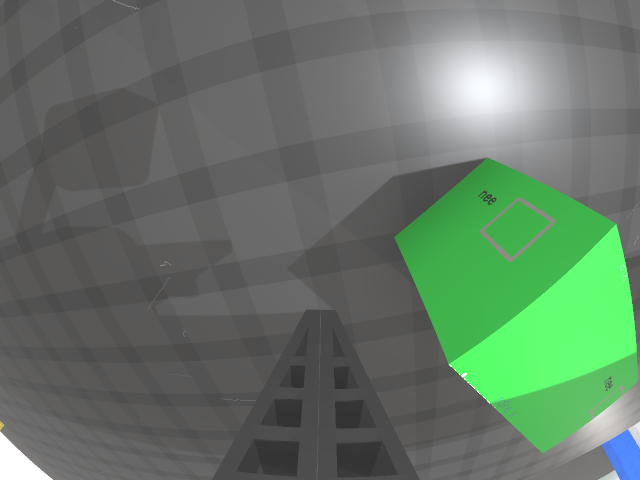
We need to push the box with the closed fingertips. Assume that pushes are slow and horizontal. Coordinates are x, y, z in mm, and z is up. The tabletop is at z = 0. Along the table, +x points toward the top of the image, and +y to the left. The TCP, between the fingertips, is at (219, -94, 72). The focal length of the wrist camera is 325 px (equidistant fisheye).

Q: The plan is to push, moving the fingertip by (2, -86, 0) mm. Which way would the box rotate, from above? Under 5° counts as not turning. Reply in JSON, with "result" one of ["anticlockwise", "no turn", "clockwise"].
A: {"result": "clockwise"}

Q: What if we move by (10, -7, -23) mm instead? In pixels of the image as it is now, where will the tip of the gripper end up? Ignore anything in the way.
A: (344, 246)

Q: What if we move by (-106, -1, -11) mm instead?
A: (323, 462)
